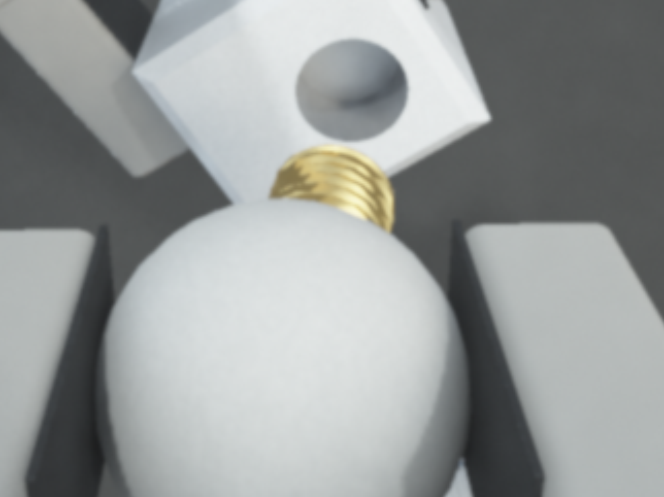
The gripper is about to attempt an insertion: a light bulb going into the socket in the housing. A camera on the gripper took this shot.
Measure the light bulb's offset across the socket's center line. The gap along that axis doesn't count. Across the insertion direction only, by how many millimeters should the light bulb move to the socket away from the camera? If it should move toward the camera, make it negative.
-2 mm
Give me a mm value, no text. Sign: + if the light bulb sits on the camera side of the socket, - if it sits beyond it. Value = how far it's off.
-2
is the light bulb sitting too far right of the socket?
no
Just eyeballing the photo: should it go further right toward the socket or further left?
It should go further right.
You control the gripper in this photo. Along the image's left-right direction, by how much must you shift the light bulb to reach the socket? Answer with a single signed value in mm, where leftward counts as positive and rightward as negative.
-3 mm
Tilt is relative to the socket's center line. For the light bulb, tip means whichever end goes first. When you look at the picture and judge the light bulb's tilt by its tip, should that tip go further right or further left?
The tip should go further left.
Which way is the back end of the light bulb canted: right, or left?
It's canted left.
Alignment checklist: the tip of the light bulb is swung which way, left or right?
right
